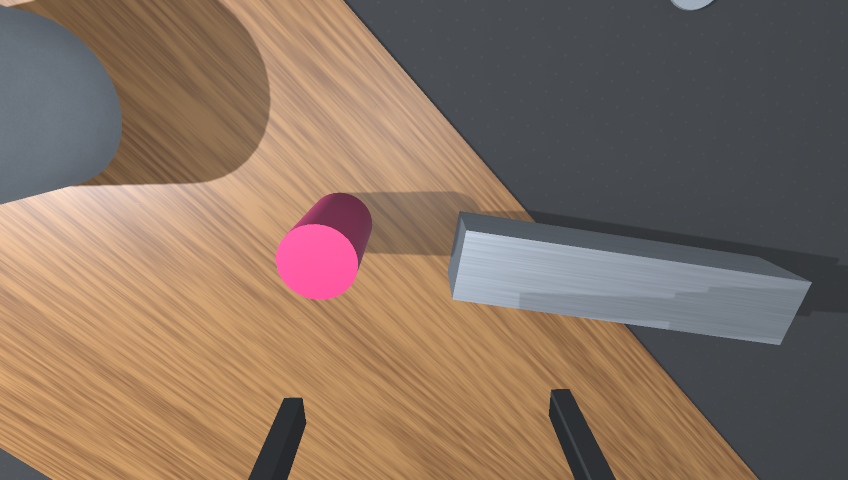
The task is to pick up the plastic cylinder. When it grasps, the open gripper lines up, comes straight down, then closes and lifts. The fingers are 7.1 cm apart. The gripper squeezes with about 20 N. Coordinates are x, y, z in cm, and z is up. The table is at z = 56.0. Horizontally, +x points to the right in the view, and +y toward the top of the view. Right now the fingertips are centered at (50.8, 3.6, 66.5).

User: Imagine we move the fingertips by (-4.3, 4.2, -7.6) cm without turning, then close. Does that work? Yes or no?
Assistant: No

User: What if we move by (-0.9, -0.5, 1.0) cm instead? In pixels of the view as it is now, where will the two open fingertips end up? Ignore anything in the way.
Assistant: (264, 452) and (527, 443)

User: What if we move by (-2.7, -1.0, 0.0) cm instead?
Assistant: (215, 436) and (454, 429)

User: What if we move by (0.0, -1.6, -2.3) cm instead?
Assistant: (325, 400) and (525, 393)

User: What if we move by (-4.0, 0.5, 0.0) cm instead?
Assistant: (162, 395) and (411, 387)

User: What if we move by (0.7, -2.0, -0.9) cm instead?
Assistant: (338, 440) and (554, 433)

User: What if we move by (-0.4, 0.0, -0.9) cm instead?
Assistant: (297, 389) and (526, 382)

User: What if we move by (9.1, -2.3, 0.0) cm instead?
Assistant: (606, 467) and (833, 460)

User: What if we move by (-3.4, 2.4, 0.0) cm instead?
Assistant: (169, 339) and (432, 331)
